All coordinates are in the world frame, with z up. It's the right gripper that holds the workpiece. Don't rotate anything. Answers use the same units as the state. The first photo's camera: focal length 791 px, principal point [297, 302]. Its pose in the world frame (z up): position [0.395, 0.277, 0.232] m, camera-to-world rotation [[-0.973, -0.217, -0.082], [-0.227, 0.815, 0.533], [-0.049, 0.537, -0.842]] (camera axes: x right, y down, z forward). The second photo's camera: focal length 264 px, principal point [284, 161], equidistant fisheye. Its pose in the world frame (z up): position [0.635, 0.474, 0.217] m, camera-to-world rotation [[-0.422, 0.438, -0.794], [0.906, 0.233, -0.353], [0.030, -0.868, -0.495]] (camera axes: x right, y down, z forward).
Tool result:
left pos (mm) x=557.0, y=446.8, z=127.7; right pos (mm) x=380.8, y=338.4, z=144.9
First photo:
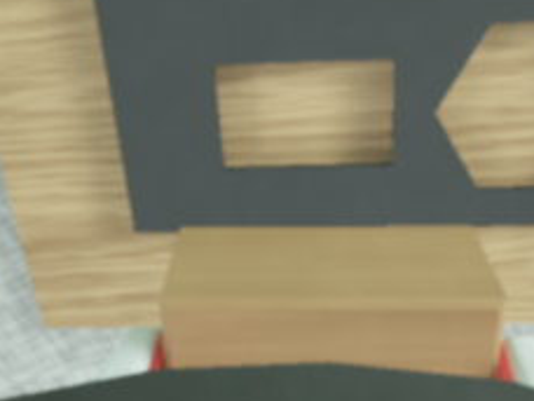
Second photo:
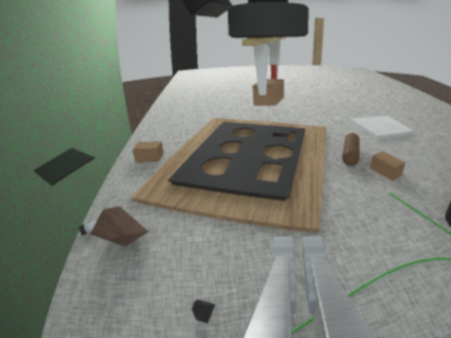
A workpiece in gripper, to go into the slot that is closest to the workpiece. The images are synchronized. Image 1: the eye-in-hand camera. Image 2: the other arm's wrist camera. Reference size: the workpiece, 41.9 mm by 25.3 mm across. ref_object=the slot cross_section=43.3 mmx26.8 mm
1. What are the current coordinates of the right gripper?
x=380.8, y=338.4, z=144.9

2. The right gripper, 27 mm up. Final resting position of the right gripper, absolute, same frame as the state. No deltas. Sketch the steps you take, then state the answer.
Now at x=380.8, y=338.4, z=144.9
Move by x=0.0, y=0.0, z=27.0
x: 380.8 + 0.0 = 380.8
y: 338.4 + 0.0 = 338.4
z: 144.9 + 27.0 = 171.9
So: x=380.8, y=338.4, z=171.9
